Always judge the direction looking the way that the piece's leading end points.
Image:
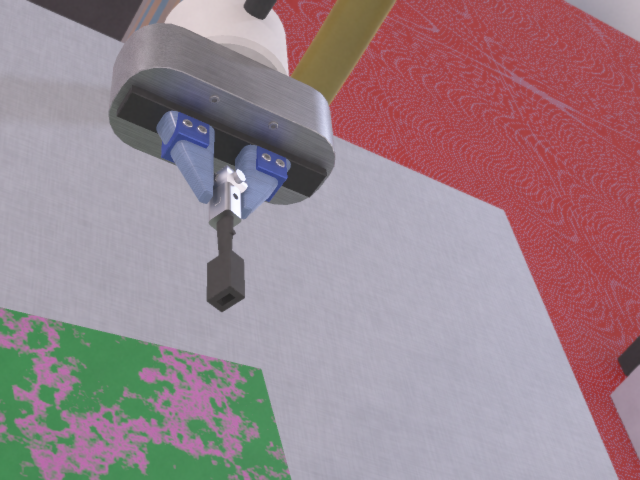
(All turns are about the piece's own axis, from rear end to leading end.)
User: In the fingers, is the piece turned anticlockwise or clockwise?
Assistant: anticlockwise
